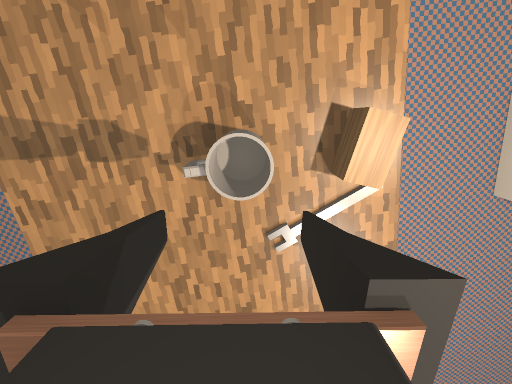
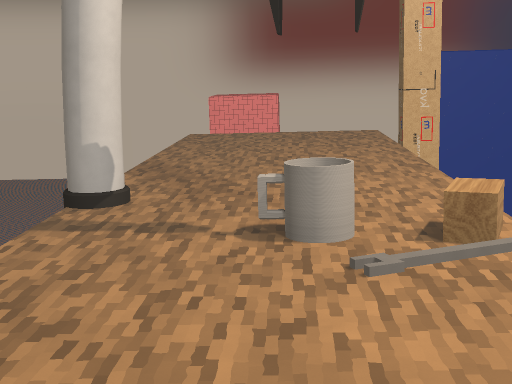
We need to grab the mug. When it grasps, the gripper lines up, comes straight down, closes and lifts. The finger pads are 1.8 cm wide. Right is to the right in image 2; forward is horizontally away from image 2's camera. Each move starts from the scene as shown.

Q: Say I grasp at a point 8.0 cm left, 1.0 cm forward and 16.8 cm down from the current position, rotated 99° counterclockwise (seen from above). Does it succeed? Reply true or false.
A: false

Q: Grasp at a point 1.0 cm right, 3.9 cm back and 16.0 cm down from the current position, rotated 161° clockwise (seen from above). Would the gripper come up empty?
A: Yes

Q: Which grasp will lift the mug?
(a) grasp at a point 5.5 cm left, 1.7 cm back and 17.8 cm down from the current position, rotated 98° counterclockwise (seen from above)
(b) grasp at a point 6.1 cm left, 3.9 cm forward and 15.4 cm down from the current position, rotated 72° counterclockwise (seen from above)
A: (a)

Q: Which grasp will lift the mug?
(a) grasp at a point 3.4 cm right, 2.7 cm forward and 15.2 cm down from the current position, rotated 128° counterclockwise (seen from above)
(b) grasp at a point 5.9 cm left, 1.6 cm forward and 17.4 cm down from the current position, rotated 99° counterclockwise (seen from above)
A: (b)

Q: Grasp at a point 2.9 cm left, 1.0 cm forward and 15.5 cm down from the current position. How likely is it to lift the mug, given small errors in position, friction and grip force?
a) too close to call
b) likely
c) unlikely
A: b

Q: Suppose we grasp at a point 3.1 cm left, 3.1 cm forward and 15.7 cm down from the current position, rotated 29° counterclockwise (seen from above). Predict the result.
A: A finger hits the mug on the way in.
